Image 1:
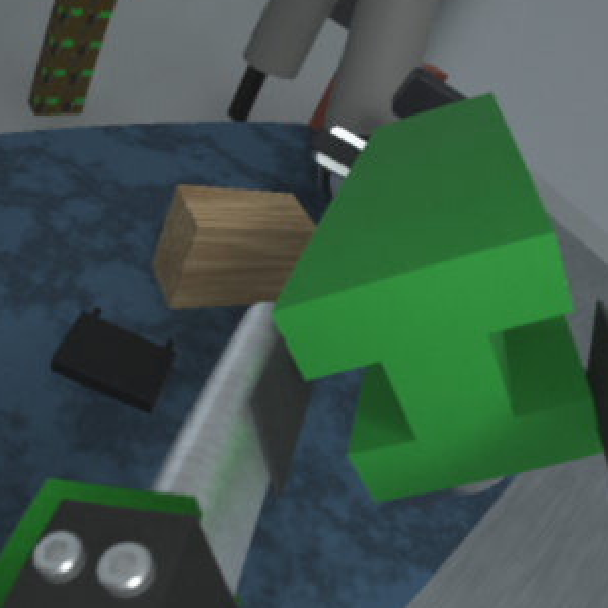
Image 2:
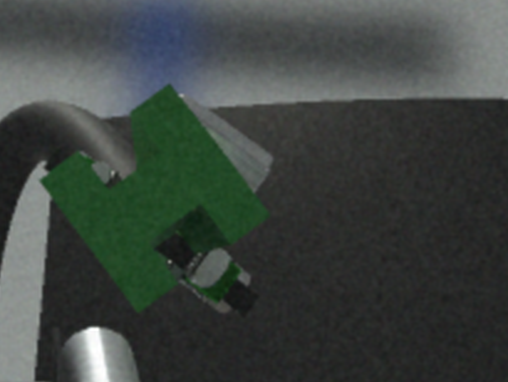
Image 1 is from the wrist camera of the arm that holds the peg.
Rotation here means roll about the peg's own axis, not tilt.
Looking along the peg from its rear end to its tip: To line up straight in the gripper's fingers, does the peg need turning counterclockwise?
No
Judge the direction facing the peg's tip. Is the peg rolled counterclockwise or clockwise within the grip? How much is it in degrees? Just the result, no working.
Clockwise, 17 deg
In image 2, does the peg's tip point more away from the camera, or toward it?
Toward
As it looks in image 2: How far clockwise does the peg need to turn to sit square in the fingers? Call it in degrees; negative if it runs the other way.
-17
